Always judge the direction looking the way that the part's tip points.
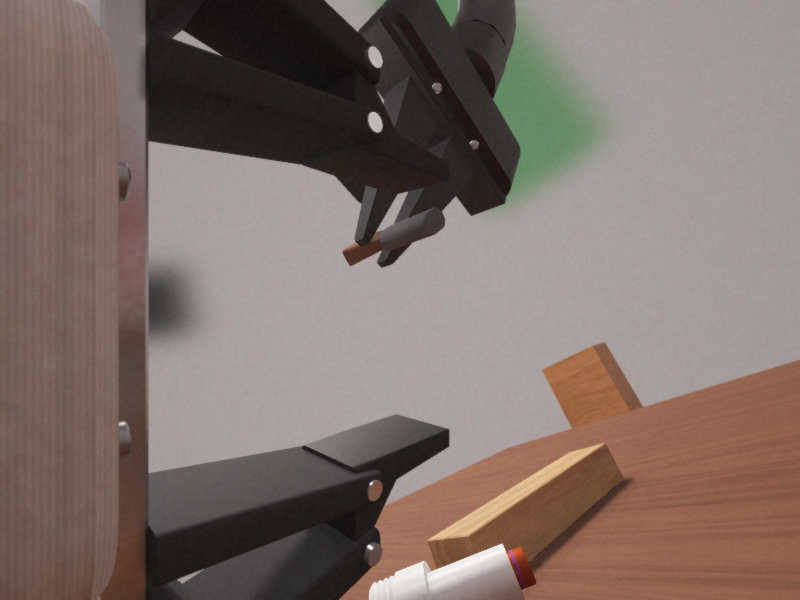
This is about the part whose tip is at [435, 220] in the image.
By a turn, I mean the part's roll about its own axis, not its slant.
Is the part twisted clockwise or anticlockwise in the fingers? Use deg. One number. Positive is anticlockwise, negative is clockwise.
22

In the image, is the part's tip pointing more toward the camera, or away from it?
Toward

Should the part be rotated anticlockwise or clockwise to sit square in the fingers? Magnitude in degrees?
Clockwise, 22°
